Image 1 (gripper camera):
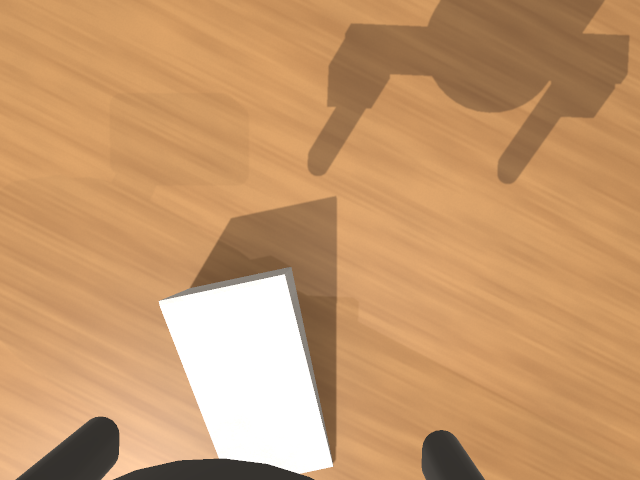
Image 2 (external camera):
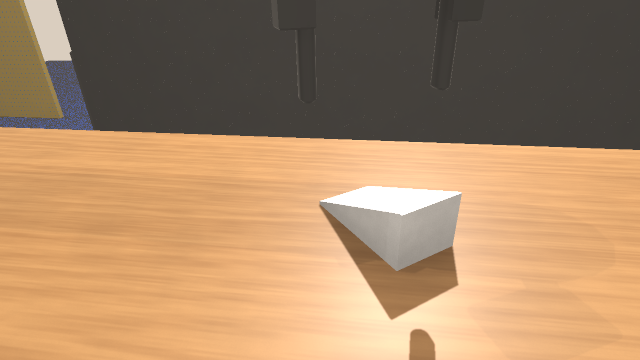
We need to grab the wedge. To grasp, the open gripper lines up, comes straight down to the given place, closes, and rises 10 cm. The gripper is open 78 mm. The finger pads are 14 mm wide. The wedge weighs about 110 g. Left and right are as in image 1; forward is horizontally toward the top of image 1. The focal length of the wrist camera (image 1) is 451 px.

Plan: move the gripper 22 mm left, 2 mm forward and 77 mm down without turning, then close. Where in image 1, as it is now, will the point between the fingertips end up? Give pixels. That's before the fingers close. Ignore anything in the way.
[239, 360]

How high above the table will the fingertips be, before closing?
31 mm

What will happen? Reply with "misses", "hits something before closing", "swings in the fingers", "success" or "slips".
slips
